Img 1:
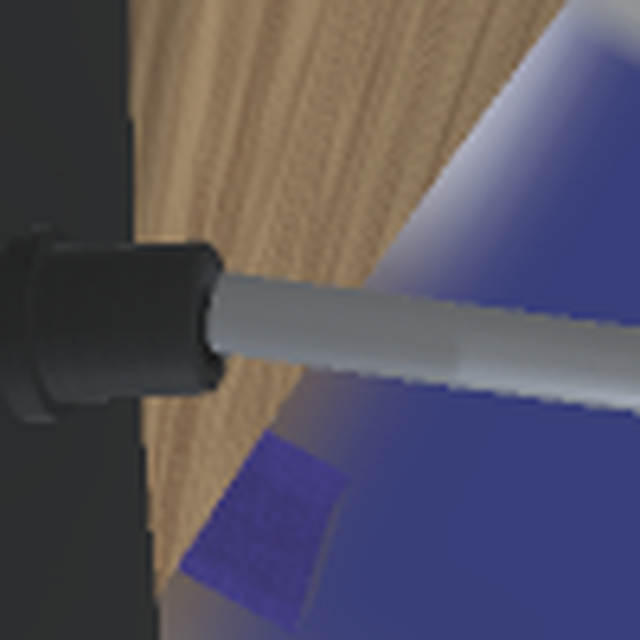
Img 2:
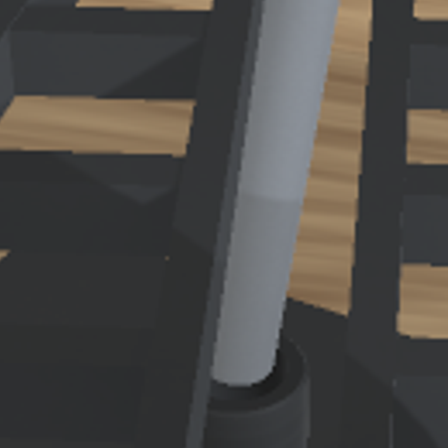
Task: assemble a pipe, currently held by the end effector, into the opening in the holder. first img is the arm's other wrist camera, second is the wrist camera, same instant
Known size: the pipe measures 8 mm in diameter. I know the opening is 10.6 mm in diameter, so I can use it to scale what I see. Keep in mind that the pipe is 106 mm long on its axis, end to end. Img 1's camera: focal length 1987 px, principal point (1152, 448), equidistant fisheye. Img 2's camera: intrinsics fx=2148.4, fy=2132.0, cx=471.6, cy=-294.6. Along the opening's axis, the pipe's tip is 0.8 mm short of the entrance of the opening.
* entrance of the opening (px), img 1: (212, 317)
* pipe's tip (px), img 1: (220, 312)
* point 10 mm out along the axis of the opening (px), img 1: (308, 314)
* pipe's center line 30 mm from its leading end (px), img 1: (513, 352)
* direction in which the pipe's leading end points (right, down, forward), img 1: [-0.97, -0.13, -0.18]
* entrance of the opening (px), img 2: (238, 368)
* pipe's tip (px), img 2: (236, 357)
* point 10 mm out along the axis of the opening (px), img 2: (238, 290)
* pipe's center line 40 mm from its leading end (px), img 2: (288, 56)
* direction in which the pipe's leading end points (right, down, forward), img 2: [-0.18, 0.88, 0.44]
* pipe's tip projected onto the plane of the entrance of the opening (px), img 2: (236, 364)
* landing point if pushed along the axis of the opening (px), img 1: (213, 312)
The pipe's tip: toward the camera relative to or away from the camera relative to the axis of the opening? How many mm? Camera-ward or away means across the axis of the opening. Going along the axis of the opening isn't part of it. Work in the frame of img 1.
away, 0.5 mm
